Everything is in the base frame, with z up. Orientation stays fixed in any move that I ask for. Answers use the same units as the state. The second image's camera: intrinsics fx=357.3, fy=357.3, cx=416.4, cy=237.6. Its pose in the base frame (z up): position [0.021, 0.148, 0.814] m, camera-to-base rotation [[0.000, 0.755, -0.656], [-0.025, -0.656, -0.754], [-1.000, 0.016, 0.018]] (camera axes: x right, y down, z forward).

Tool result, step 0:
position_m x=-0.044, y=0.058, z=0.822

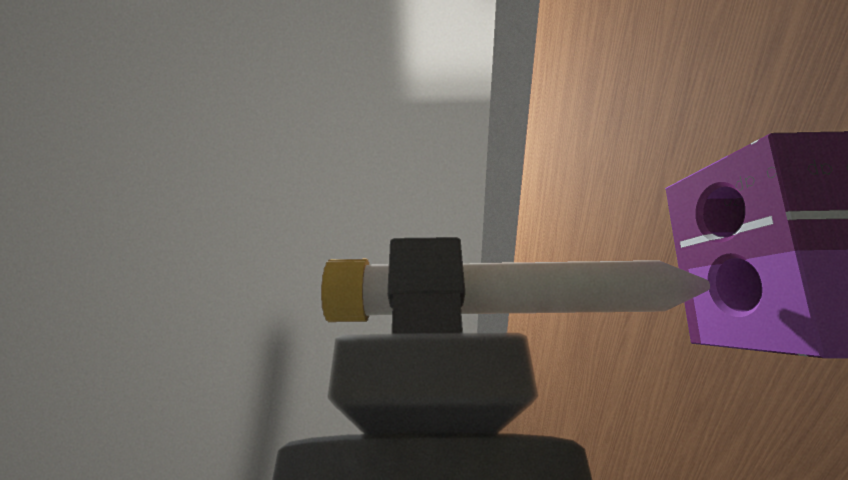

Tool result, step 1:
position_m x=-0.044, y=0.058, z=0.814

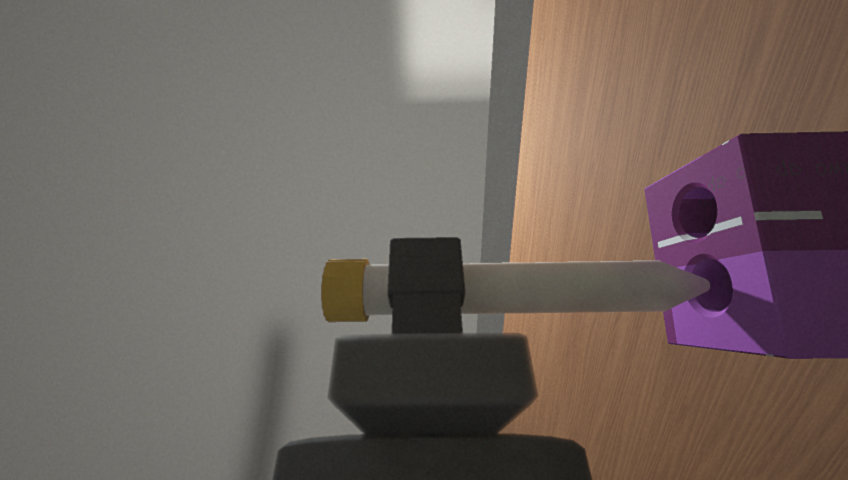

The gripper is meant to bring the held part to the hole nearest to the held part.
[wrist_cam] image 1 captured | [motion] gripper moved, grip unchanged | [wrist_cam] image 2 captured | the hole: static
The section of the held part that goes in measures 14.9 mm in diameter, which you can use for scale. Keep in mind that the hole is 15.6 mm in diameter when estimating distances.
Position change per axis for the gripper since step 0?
x=0.000, y=0.000, z=-0.008
